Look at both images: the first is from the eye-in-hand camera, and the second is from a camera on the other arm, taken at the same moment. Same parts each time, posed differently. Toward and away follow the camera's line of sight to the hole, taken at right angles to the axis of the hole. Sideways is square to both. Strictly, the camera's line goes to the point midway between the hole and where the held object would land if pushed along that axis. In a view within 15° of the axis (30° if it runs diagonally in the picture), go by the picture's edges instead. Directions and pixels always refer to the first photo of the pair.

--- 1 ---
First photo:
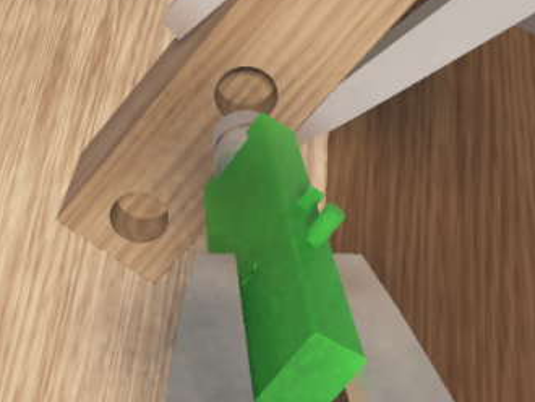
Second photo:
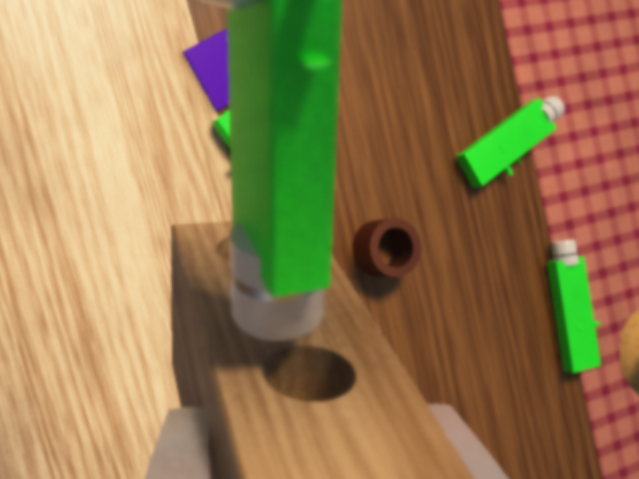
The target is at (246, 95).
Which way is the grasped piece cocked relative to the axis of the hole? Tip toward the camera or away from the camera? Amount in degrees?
0°
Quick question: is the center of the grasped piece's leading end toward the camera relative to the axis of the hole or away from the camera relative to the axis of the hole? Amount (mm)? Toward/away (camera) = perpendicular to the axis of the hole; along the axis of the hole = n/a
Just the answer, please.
Away, 6.6 mm
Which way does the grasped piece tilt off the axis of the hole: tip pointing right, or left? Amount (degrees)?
Left, 4°

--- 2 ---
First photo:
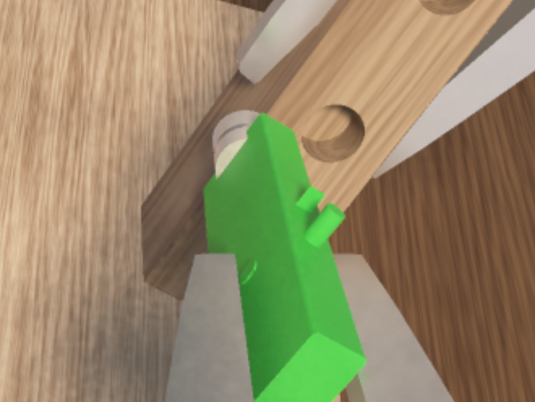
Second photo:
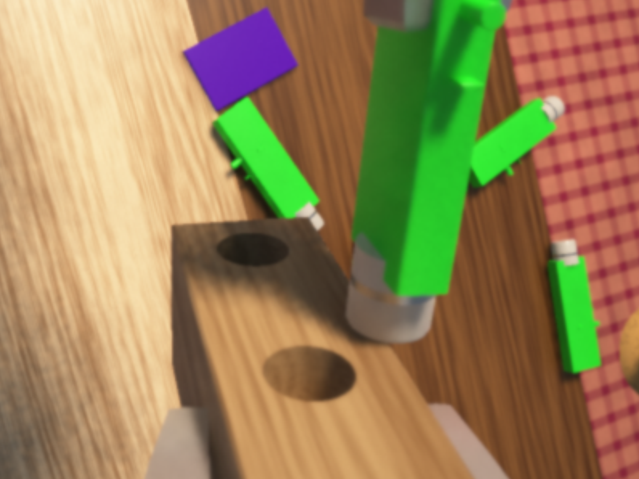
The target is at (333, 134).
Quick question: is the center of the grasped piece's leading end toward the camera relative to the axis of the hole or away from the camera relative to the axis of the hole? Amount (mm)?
Toward, 7.3 mm
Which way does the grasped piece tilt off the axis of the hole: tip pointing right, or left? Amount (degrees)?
Right, 3°

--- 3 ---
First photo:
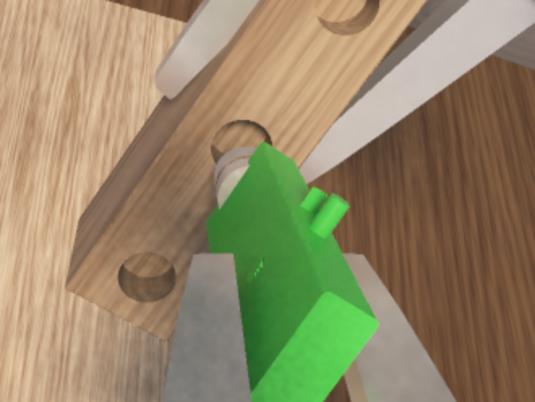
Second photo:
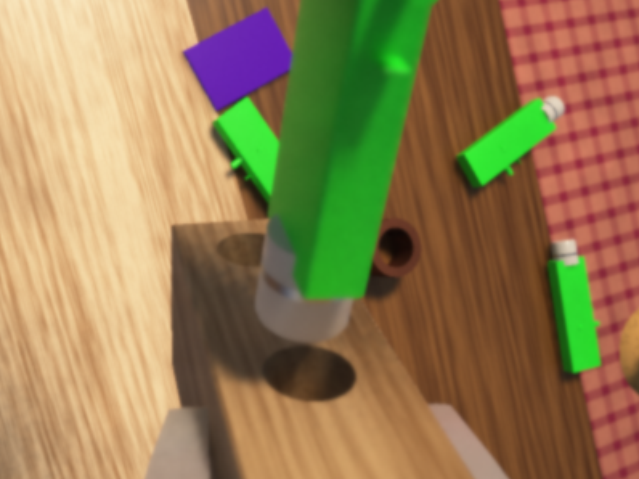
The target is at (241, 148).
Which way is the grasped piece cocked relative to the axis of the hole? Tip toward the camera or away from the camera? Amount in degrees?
Away, 7°
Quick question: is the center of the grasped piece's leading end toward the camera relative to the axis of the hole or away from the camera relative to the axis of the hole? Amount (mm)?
Away, 2.3 mm
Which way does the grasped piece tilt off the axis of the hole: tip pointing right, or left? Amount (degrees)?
Left, 2°

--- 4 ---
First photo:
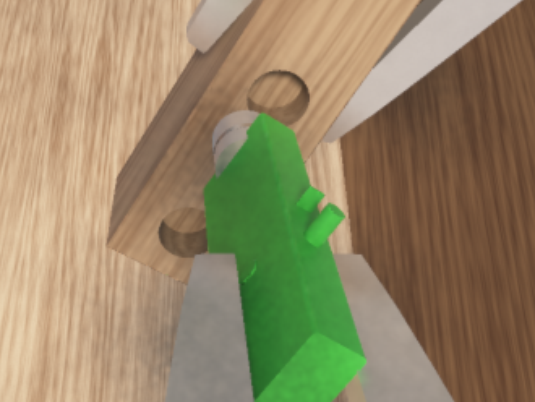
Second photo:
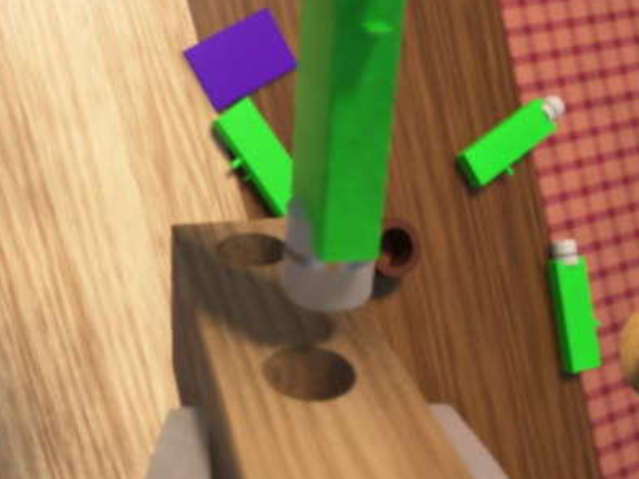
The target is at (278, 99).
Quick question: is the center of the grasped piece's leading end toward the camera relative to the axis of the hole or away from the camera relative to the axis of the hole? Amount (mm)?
Away, 3.1 mm
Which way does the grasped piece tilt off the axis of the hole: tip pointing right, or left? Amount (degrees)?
Left, 1°

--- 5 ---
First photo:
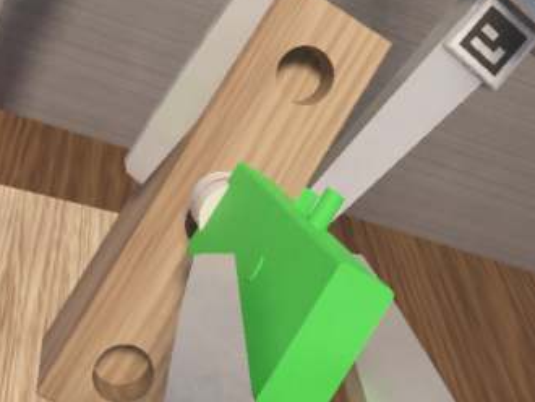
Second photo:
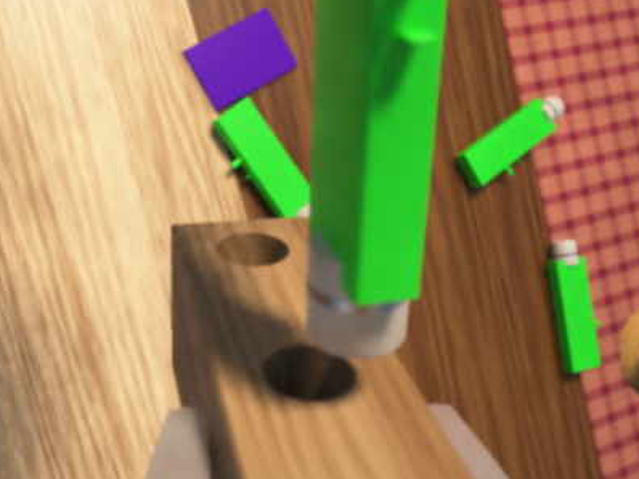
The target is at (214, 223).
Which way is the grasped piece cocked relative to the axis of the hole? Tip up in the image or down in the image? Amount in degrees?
Up, 2°
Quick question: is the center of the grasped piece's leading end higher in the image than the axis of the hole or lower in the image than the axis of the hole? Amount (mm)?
Higher, 7.0 mm
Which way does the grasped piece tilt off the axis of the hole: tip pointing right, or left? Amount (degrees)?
0°

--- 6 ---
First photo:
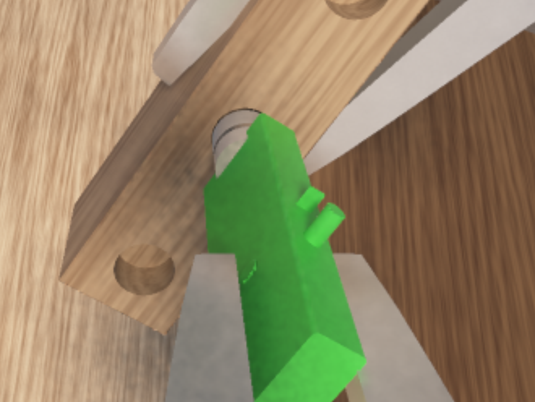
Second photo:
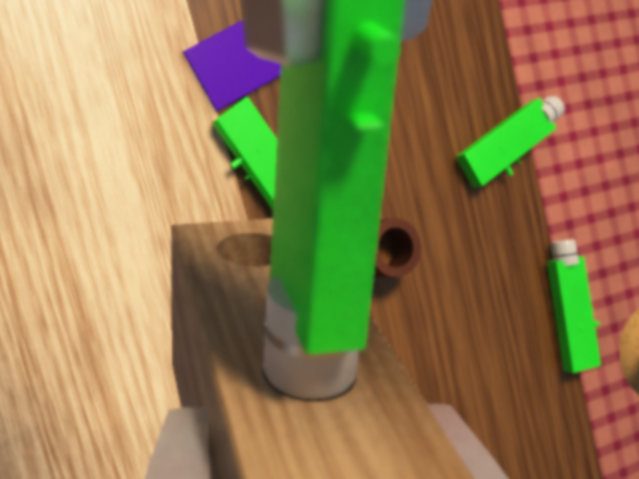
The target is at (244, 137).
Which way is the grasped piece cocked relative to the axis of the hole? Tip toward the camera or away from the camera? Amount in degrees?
0°
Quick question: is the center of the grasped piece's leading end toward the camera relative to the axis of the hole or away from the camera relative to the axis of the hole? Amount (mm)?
0.0 mm
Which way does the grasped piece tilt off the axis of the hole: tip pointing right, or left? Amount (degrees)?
0°
